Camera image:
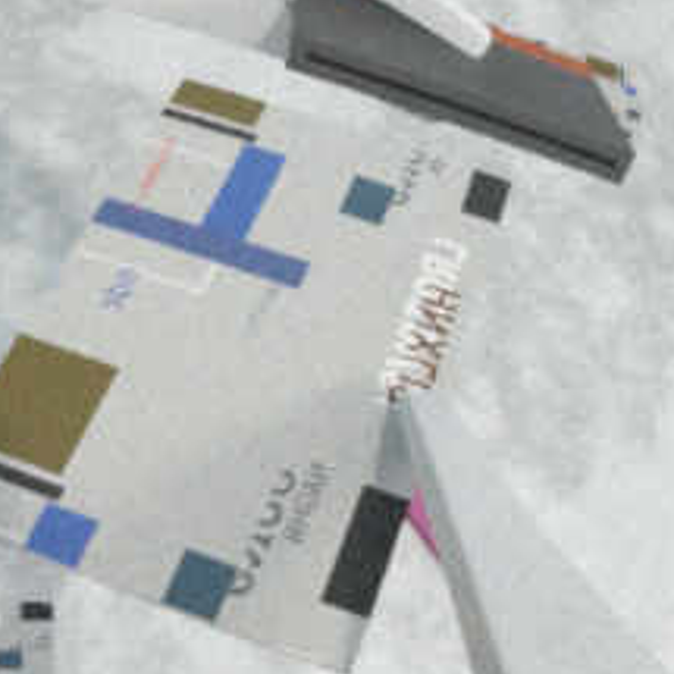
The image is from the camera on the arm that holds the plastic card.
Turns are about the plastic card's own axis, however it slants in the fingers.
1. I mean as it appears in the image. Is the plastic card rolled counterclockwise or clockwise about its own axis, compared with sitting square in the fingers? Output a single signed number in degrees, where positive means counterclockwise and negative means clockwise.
-3
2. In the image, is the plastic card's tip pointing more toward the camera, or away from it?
Away
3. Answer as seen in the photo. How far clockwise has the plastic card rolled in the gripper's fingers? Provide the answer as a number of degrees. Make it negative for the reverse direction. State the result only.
3
